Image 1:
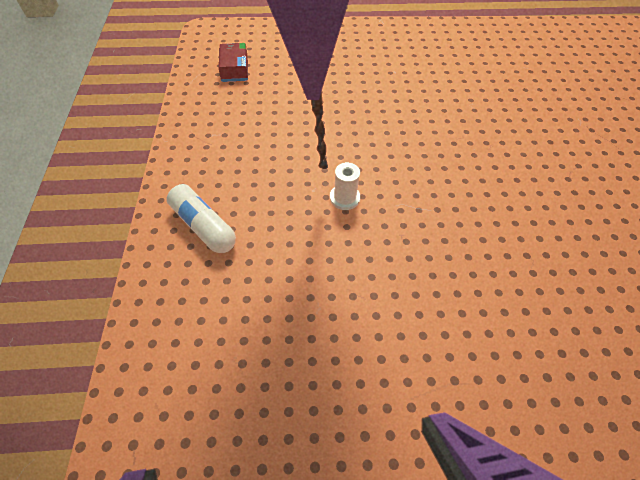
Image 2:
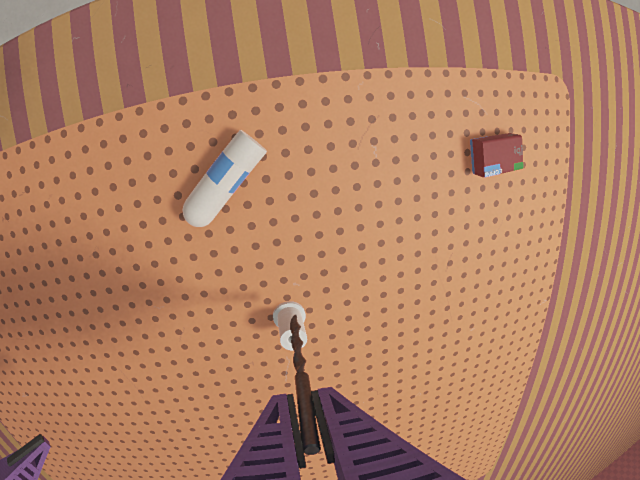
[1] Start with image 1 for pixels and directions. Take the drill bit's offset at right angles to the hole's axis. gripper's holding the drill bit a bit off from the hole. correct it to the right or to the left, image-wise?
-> to the right
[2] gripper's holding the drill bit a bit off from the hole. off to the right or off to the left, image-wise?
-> to the left
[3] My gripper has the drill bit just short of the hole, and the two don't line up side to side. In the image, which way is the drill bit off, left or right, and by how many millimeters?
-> Left, 12.6 mm
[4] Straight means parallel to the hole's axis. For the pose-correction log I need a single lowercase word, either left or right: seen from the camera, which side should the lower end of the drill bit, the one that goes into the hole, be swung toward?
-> left
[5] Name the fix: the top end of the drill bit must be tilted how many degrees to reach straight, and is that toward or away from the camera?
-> 3.2 degrees away from the camera
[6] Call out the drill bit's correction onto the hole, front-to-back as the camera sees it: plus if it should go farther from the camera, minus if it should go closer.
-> -0.9 mm
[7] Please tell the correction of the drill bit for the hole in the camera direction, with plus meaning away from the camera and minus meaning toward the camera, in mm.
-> -0.9 mm
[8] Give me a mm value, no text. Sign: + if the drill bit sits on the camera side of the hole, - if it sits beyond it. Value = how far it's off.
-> -0.9
